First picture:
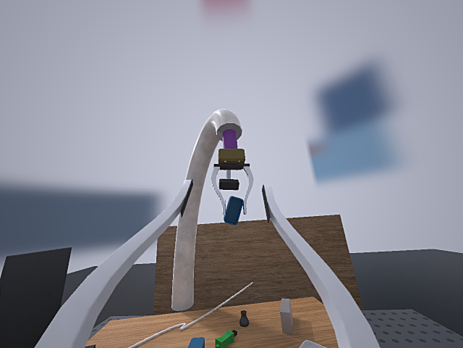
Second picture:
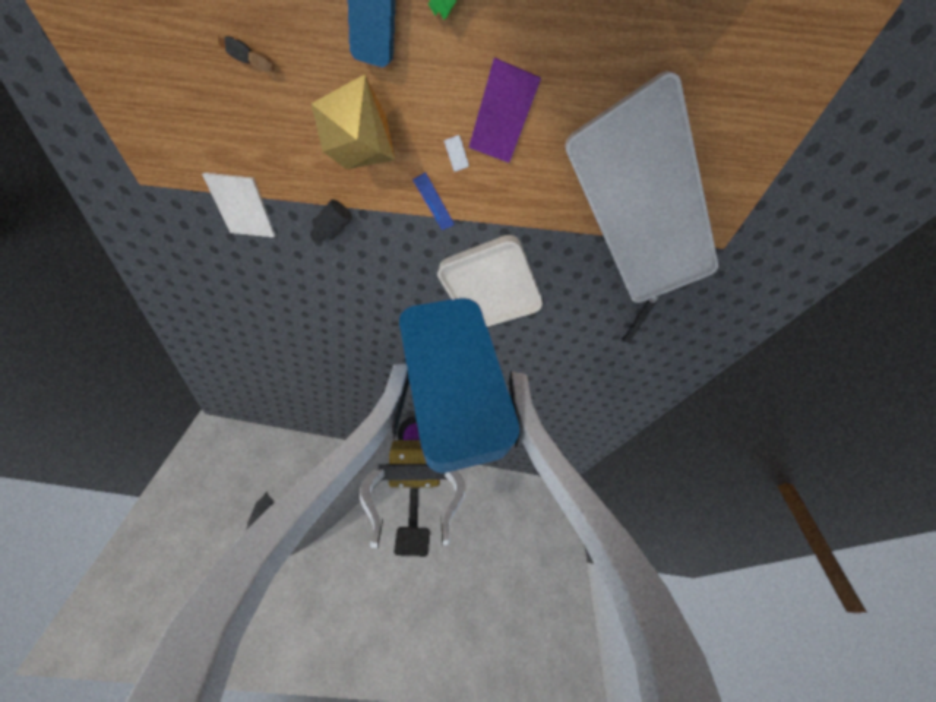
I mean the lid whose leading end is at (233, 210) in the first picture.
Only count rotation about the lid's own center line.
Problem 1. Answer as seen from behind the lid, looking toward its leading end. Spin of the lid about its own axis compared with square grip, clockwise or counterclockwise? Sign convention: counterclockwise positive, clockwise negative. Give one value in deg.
17
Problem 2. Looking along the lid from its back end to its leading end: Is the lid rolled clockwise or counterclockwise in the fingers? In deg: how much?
17° counterclockwise
